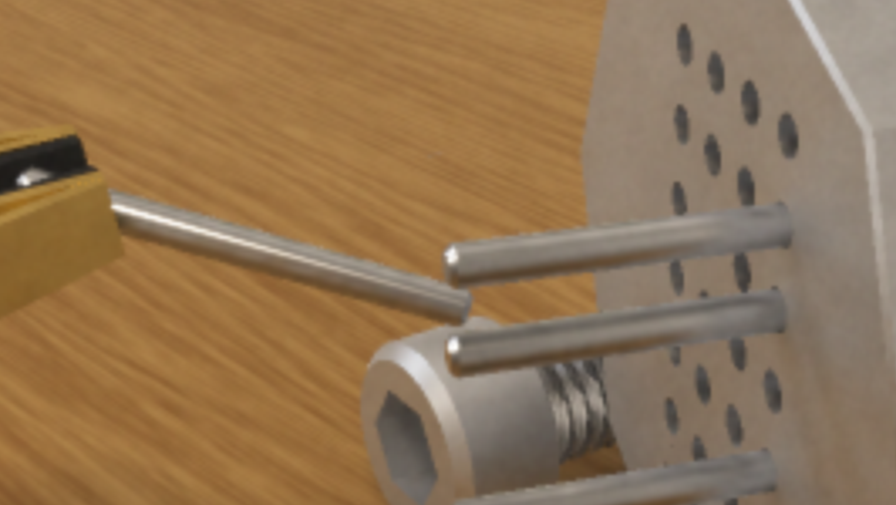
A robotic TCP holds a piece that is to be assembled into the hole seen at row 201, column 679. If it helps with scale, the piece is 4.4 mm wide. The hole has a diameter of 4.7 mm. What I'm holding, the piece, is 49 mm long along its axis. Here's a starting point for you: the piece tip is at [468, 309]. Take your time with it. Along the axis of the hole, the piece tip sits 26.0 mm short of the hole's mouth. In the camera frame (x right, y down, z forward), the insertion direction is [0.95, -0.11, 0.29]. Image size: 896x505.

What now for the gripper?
Tilt the piece's rear end 23° toward the bottom of the picture and 7° toward the viewer, pivoting on its leading end. Shift the piece 9.0 mm toward the top of the picture and 1.0 mm away from the viewer. Then push it straight in.
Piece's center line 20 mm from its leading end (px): [289, 260]
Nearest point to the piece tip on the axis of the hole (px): [456, 228]
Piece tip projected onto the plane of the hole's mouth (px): [692, 280]
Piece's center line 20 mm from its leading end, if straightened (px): [285, 334]
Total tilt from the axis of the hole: 24°
